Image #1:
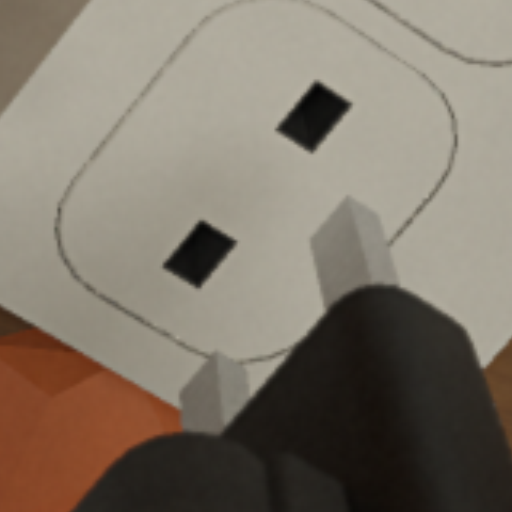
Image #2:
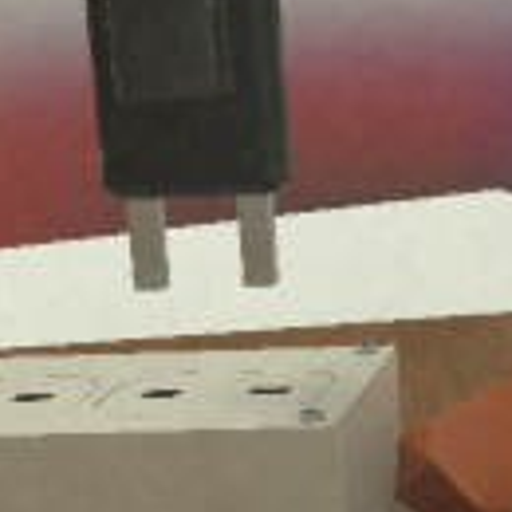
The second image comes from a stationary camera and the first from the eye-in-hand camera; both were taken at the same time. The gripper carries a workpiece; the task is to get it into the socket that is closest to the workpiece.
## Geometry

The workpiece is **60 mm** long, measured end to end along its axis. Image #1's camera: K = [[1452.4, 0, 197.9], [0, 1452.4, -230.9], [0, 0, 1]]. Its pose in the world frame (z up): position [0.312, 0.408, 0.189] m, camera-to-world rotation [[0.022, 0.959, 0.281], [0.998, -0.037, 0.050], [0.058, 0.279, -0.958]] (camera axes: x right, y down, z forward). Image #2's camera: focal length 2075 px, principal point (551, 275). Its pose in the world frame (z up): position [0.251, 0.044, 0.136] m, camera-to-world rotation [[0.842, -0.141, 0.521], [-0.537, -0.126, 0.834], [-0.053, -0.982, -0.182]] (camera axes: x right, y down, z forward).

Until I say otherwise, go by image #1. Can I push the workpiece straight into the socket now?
Yes. It's lined up and straight, so slide it straight in.
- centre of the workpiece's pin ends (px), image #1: (276, 301)
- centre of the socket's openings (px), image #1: (256, 186)
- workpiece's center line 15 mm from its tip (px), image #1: (294, 404)
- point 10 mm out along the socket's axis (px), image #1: (265, 237)
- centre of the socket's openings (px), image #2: (215, 392)
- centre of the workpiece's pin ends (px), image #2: (206, 287)
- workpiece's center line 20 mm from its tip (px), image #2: (198, 187)
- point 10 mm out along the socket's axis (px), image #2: (211, 343)
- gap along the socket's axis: 21.1 mm
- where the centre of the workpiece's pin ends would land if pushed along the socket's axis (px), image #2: (215, 392)
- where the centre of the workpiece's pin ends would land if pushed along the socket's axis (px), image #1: (256, 186)
